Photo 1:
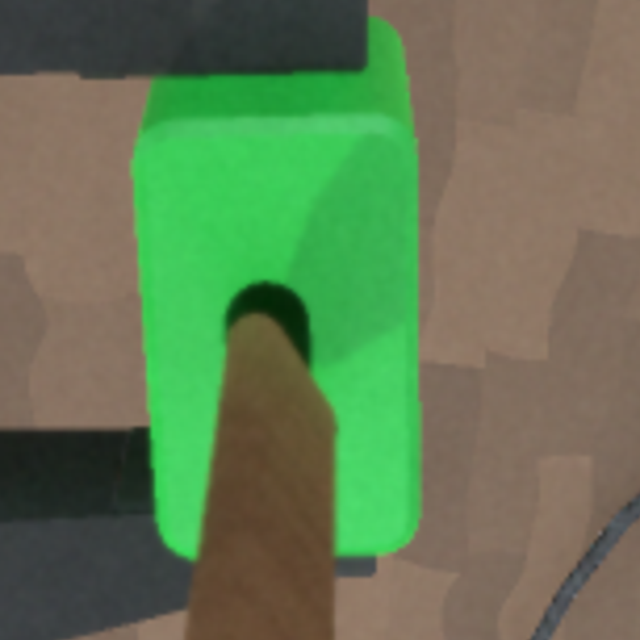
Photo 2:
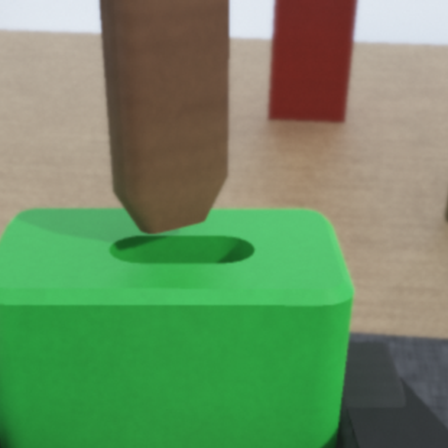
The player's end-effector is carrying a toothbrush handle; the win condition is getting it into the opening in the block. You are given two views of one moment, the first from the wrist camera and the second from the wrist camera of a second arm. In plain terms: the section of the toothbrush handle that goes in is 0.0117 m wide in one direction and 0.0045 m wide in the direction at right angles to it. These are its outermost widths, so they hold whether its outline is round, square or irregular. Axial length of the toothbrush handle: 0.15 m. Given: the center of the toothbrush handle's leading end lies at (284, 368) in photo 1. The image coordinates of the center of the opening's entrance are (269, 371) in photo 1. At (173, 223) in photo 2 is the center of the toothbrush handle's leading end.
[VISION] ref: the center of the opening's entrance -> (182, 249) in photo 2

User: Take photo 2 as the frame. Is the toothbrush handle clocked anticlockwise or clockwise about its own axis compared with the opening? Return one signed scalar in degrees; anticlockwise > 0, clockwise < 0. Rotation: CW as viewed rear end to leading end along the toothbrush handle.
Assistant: +32
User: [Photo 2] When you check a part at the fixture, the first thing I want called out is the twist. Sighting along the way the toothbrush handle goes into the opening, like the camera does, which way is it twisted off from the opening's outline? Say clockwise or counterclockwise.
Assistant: counterclockwise
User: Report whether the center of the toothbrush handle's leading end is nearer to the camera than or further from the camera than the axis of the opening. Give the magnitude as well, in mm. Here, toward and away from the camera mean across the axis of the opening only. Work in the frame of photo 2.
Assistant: Further, 1 mm
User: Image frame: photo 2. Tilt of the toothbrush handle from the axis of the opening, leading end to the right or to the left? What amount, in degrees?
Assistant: Right, 1°
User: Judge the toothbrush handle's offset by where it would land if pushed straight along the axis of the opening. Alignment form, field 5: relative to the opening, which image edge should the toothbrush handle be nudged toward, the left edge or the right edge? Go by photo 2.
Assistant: Right edge
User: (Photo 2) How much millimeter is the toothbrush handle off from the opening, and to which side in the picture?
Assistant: 1 mm to the left
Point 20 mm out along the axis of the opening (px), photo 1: (264, 459)
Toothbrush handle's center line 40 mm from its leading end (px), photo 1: (269, 556)
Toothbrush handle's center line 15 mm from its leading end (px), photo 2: (167, 54)
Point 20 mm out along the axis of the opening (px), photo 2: (179, 17)
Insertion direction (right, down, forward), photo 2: [0.00, 0.82, 0.58]
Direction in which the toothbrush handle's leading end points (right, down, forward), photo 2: [0.01, 0.81, 0.59]
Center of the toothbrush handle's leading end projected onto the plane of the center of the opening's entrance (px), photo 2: (173, 243)
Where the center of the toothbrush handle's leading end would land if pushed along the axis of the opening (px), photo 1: (284, 360)
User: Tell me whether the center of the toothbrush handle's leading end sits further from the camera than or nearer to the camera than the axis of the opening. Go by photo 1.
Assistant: Nearer
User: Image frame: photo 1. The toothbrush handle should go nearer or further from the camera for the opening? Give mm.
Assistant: Further, 1 mm.
